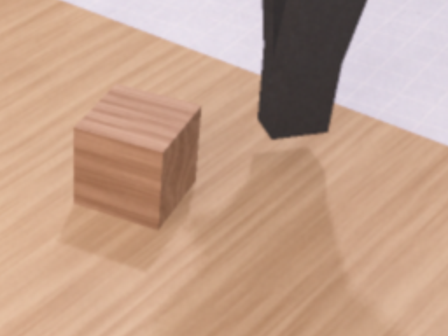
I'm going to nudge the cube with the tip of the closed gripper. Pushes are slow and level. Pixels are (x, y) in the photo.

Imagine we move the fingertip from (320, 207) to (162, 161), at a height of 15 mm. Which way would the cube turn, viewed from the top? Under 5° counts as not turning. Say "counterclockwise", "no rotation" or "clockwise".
no rotation
